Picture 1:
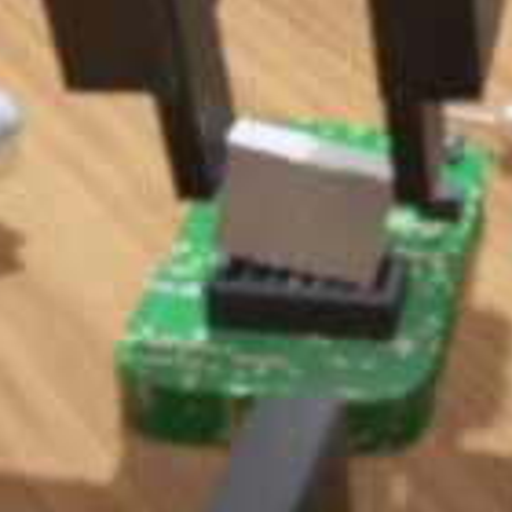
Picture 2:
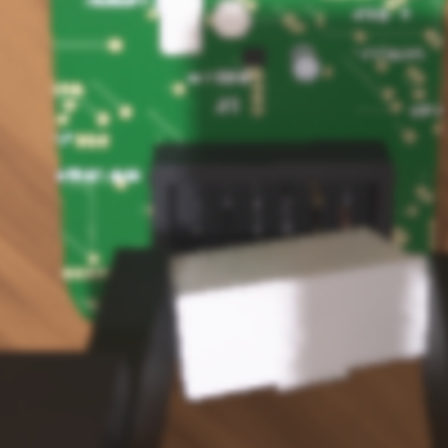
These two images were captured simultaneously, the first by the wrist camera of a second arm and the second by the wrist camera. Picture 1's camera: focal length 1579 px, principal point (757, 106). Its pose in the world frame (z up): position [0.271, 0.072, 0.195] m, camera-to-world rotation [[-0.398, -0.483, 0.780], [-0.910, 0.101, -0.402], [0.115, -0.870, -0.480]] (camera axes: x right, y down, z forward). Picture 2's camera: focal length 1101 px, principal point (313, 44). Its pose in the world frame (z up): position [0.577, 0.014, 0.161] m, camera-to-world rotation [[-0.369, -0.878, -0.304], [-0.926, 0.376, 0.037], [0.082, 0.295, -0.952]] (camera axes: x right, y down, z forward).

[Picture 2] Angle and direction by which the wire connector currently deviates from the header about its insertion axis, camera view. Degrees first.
3° counterclockwise
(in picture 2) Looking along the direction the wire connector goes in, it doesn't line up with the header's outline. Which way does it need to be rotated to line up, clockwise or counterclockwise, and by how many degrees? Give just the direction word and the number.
clockwise 3
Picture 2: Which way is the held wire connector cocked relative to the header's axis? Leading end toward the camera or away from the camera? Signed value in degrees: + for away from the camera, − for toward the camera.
14
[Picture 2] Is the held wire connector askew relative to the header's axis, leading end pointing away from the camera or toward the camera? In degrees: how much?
14 degrees away
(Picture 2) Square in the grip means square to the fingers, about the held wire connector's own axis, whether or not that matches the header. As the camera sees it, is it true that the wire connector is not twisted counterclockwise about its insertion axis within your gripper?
No
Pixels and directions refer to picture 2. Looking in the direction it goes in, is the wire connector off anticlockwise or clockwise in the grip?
anticlockwise
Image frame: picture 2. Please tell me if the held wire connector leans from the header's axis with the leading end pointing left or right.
left
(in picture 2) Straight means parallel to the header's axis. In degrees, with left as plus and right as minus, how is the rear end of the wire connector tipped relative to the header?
-12°
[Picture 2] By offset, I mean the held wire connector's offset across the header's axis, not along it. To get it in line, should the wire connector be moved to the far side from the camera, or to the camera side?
To the camera side, 5.8 mm.
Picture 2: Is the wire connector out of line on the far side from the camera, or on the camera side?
On the far side from the camera, 5.8 mm.
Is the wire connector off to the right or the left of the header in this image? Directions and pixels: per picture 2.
The left
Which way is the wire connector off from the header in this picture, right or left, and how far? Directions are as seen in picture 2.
Left, 1.3 mm
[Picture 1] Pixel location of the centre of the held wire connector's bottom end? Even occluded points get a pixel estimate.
(294, 256)
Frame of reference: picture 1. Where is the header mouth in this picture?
(308, 269)
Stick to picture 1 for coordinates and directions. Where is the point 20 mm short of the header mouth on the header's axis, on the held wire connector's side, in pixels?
(305, 175)
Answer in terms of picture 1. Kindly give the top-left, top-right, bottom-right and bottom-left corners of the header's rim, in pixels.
(235, 243), (394, 257), (382, 294), (217, 280)
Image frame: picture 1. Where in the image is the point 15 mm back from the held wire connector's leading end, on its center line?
(314, 178)
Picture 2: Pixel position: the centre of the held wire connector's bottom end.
(269, 283)
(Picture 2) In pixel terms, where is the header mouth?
(273, 221)
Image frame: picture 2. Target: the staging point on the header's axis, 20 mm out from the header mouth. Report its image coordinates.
(281, 295)
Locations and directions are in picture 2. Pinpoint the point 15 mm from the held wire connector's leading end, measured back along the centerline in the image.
(298, 313)
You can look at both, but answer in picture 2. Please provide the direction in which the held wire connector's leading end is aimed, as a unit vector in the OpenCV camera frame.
[-0.27, -0.04, 0.96]
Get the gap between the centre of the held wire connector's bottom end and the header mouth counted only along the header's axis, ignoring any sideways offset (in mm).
6.6
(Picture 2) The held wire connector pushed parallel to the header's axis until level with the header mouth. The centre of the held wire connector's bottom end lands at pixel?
(267, 259)
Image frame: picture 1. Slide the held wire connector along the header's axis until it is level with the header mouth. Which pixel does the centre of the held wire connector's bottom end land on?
(295, 287)
